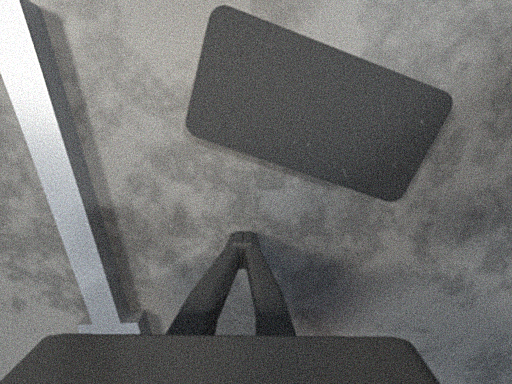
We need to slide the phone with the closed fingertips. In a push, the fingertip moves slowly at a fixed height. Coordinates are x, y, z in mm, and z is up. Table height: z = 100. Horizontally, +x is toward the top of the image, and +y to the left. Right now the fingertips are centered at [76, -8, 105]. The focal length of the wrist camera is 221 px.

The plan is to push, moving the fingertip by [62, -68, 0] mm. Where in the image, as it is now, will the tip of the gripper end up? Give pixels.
[347, 159]

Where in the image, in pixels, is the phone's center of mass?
[315, 115]

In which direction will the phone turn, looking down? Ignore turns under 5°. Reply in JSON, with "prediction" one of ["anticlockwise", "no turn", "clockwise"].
{"prediction": "anticlockwise"}

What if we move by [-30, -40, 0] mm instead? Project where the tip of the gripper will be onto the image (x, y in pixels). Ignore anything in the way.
[296, 277]

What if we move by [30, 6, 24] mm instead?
[231, 218]

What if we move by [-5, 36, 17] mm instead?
[189, 262]
